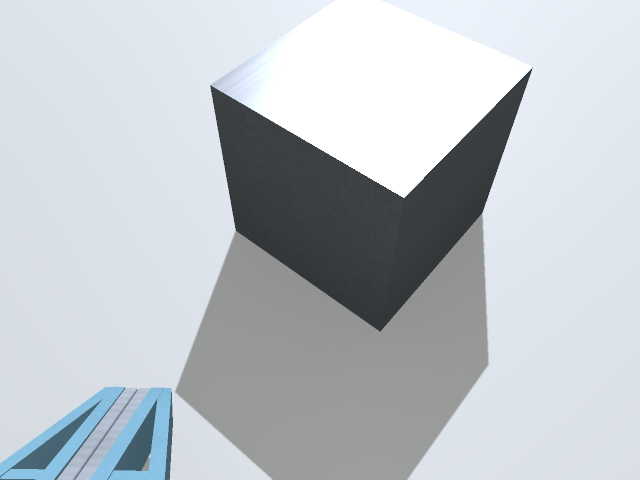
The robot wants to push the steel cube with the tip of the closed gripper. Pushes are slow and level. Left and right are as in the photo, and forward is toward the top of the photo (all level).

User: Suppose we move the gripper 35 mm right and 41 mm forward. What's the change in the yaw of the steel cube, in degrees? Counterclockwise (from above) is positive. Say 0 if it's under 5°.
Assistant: 0
